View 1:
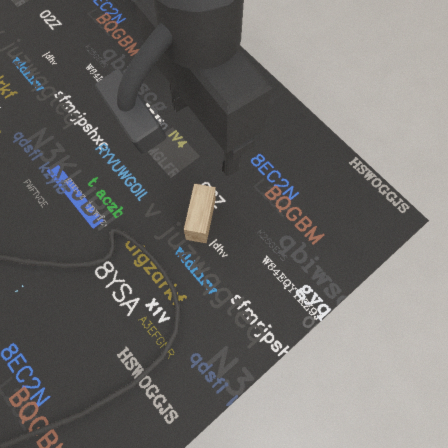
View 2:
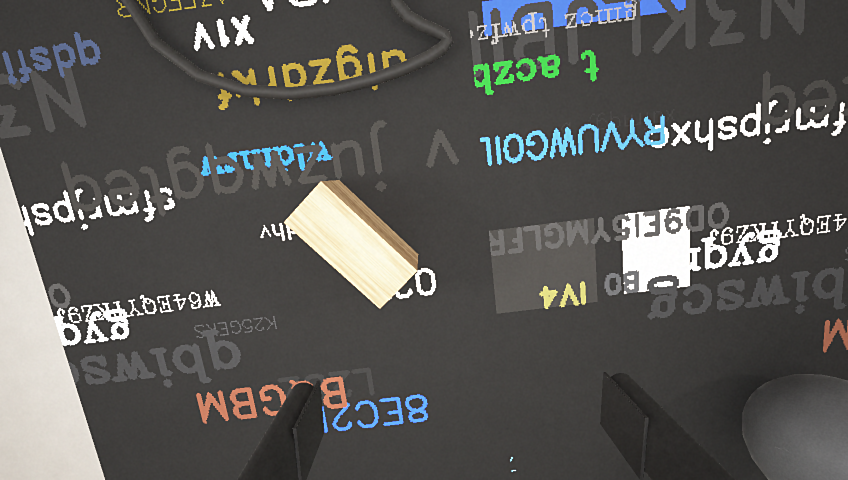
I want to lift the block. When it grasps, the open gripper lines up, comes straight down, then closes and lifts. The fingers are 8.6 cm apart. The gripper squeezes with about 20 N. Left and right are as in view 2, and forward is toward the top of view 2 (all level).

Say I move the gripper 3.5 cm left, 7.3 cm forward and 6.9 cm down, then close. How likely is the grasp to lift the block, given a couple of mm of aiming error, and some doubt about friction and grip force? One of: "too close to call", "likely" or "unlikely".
unlikely

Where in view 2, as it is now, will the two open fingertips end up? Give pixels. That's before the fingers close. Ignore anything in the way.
[279, 169] and [467, 163]

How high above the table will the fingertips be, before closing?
2.4 cm

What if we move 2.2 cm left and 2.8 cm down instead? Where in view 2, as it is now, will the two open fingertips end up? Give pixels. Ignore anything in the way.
[284, 361] and [508, 354]

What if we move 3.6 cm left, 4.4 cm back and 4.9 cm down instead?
[276, 426] and [463, 421]

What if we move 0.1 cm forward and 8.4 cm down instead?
[363, 307] and [525, 302]
